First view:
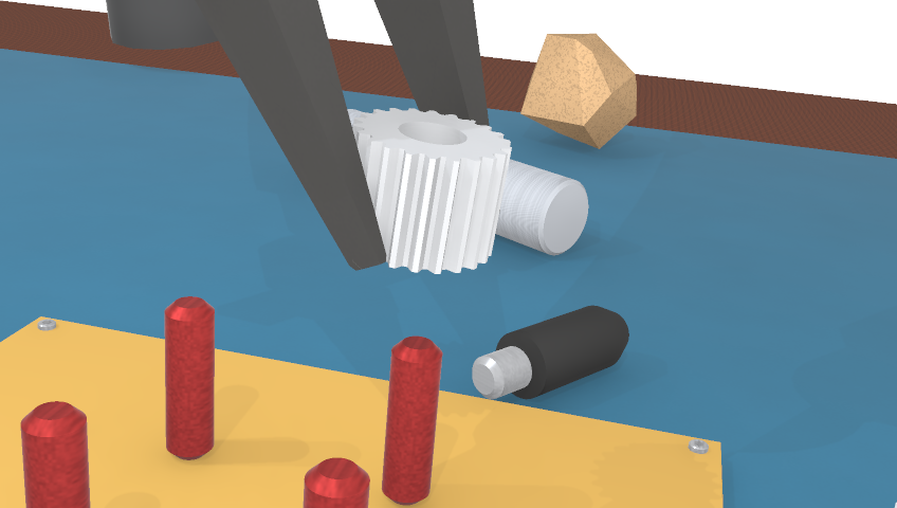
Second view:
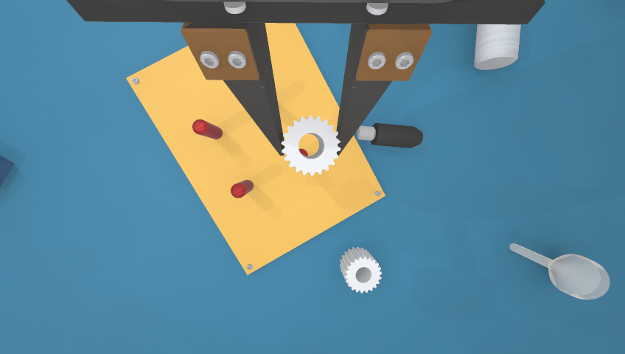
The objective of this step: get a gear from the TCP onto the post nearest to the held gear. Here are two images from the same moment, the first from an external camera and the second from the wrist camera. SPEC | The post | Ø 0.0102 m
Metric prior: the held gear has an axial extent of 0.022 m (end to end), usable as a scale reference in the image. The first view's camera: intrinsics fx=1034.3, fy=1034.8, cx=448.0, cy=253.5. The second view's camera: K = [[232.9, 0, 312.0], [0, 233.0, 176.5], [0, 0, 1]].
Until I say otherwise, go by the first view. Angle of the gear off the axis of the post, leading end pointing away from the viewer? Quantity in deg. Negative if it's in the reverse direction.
+4
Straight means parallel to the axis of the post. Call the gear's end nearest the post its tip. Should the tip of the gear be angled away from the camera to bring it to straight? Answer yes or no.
no
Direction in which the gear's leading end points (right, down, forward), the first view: [-0.16, 0.90, 0.40]
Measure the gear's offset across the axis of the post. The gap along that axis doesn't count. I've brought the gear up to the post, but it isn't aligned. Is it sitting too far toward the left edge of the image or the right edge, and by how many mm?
The left edge, 2.0 mm
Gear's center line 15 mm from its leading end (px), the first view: x=427, y=169
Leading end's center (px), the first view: x=415, y=239
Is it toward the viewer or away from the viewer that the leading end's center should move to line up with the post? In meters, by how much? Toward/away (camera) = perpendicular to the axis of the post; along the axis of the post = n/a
0.0070 m toward
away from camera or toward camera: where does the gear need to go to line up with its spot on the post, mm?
toward camera, 7.0 mm
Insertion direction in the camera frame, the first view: [-0.08, 0.94, 0.34]
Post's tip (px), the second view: x=300, y=155
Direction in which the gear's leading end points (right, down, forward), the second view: [-0.09, -0.16, 0.98]
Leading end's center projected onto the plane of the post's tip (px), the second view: x=306, y=146
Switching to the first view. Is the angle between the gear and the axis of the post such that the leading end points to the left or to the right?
Left
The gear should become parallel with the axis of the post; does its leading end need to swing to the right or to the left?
Right
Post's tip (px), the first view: x=417, y=342
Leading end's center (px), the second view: x=308, y=144
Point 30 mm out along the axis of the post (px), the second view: x=302, y=154
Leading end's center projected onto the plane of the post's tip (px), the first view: x=409, y=327
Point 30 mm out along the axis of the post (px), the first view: x=429, y=199
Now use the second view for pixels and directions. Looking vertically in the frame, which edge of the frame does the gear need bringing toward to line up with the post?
The bottom edge
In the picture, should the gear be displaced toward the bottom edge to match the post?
Yes
